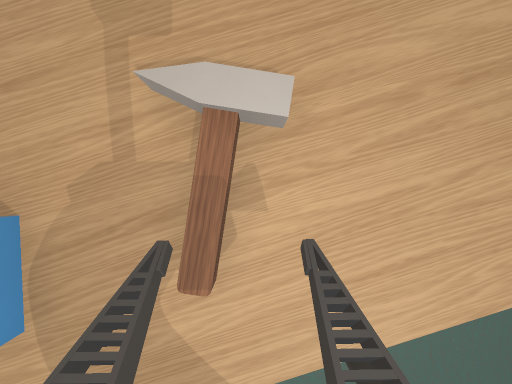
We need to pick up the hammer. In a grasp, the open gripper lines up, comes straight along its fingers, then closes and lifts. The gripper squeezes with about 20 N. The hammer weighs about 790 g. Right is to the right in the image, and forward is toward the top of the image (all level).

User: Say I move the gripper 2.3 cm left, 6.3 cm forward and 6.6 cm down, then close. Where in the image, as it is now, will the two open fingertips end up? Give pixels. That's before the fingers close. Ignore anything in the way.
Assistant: [173, 149] and [257, 149]

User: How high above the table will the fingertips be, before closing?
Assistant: 1.3 cm

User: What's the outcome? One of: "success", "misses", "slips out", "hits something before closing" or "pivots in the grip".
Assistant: pivots in the grip

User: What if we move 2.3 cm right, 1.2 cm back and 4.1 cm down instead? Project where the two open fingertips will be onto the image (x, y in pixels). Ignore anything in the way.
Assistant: [223, 246] and [319, 245]

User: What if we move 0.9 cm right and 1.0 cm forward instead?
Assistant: [186, 226] and [317, 225]
